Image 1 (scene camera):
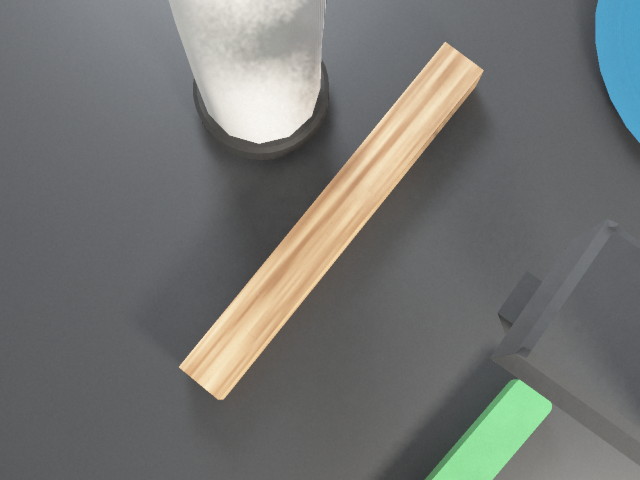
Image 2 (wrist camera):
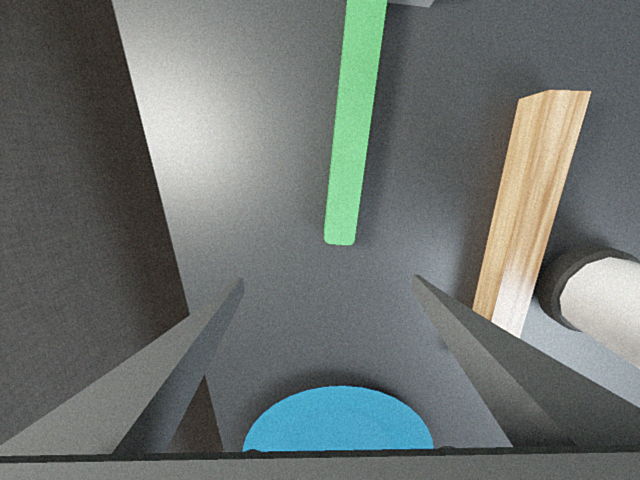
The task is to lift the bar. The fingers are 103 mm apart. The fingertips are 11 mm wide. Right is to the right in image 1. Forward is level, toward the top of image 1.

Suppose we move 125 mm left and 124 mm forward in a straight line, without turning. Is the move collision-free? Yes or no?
Yes
